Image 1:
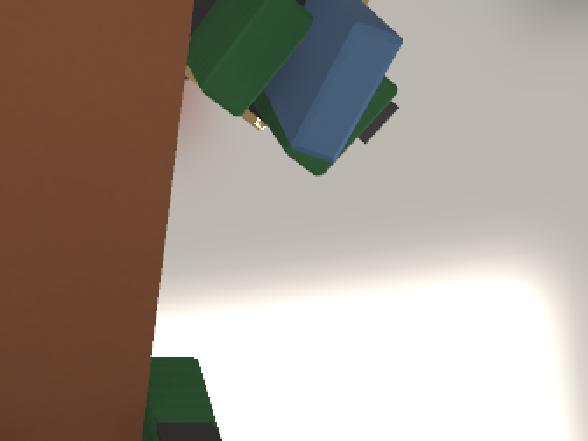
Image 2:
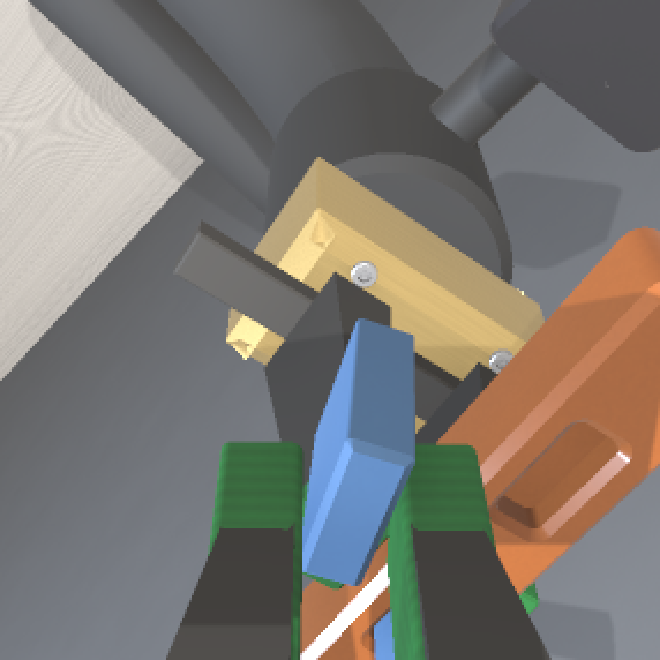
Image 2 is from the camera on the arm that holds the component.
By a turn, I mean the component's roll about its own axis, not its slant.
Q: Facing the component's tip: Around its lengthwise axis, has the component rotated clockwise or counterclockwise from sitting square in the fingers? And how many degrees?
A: counterclockwise, 16°
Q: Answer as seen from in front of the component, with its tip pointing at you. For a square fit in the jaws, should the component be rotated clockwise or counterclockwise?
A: clockwise
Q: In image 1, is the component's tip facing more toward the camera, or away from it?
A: toward
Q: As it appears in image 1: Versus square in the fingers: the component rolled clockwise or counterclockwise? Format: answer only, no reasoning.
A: counterclockwise
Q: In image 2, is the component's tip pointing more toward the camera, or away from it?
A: away
